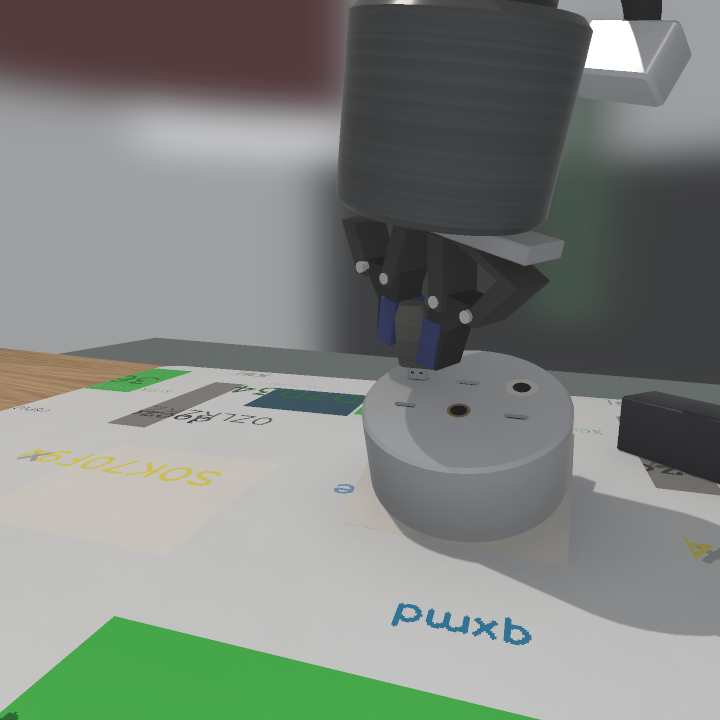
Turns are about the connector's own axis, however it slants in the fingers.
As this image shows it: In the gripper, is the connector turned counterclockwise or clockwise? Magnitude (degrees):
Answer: Counterclockwise, 31.2°
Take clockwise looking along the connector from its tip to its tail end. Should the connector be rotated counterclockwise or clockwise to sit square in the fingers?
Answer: Counterclockwise
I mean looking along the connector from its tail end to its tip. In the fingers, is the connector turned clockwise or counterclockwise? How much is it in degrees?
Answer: Counterclockwise, 31.2°
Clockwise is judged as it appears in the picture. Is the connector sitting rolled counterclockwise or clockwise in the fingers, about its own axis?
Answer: Counterclockwise
